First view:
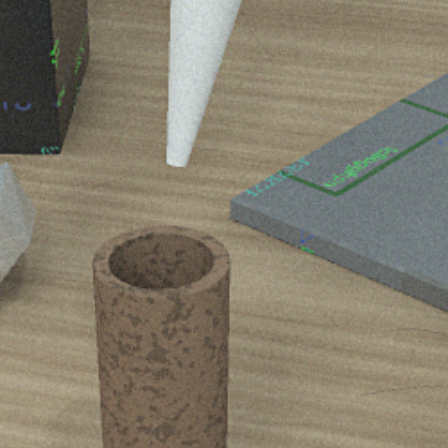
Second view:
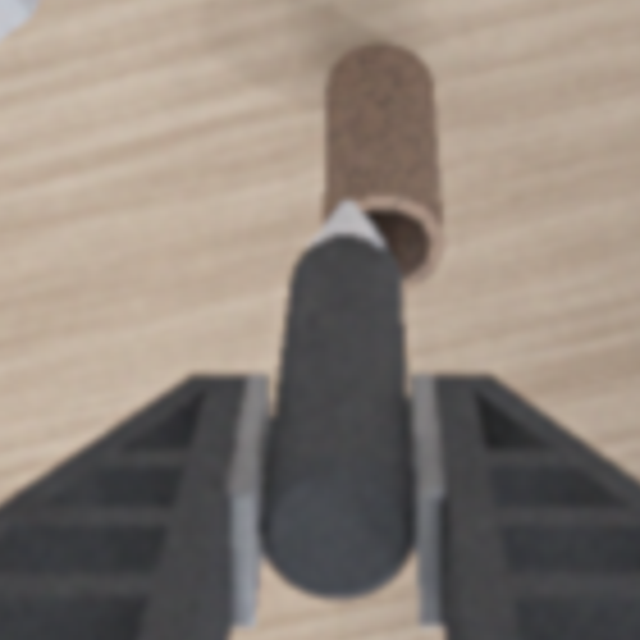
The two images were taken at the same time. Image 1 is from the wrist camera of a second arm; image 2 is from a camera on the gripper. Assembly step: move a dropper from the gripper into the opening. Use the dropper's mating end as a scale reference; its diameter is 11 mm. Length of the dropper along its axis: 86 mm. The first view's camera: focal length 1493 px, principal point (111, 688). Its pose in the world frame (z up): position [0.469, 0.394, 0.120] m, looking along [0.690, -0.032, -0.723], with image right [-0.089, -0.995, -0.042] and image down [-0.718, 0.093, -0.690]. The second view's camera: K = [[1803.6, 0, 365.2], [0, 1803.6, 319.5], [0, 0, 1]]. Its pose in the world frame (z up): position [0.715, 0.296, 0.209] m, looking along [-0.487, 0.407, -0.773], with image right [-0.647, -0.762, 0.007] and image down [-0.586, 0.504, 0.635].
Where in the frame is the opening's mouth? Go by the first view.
(161, 260)
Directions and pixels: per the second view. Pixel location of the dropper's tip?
(348, 210)
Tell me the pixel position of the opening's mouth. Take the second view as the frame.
(383, 246)
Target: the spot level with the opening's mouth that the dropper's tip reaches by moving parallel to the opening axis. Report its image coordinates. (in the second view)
(348, 181)
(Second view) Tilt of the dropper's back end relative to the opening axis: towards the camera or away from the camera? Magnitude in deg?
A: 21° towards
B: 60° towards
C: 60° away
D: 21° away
A
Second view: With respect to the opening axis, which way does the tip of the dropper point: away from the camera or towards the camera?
away
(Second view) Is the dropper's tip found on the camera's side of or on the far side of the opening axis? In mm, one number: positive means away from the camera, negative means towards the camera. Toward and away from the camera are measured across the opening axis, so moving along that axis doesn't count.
-9.5
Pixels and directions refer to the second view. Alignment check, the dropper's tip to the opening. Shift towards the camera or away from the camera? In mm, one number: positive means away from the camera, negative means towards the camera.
9.5
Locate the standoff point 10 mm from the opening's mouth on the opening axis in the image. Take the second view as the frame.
(385, 297)
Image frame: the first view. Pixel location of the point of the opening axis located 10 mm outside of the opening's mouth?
(159, 173)
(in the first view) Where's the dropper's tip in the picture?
(176, 164)
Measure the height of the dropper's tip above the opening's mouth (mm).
5.7 mm
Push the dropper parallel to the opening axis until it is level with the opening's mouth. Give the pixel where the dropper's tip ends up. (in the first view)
(177, 212)
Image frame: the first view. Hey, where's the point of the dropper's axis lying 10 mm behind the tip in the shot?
(193, 67)
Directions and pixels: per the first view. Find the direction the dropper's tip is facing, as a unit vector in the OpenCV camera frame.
[-0.16, 0.86, 0.48]
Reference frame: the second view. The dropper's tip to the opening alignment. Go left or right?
right
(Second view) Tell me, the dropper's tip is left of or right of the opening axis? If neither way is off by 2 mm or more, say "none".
left
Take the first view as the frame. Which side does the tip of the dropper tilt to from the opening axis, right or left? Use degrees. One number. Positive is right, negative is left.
-11
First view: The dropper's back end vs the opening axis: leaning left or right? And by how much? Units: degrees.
right, 11°
